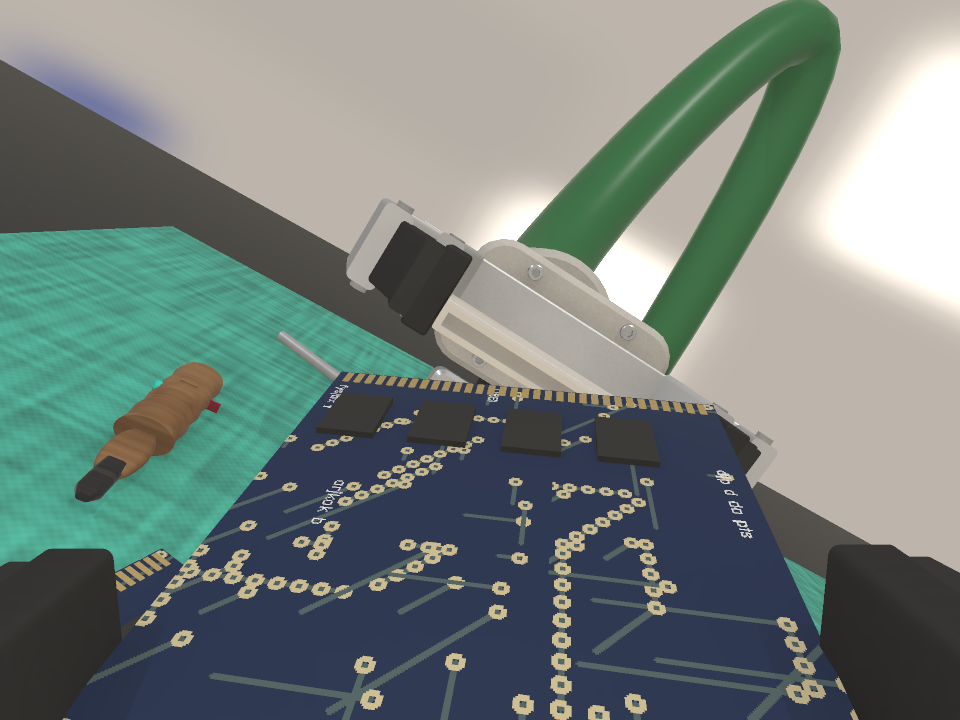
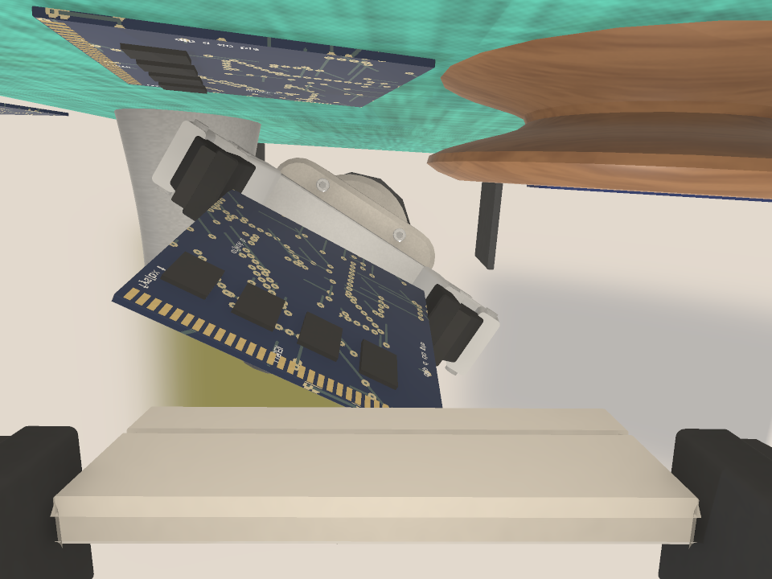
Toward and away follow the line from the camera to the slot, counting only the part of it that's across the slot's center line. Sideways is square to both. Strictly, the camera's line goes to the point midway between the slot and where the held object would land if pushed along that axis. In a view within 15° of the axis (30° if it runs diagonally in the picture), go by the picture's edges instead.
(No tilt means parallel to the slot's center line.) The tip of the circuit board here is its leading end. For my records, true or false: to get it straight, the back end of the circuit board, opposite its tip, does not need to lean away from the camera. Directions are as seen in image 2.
False
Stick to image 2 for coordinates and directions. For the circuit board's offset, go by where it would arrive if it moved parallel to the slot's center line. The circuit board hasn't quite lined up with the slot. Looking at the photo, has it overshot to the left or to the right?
It has overshot to the left.
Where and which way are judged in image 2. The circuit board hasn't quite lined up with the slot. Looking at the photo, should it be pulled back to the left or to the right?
It should be pulled back to the right.
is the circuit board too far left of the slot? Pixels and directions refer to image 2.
yes
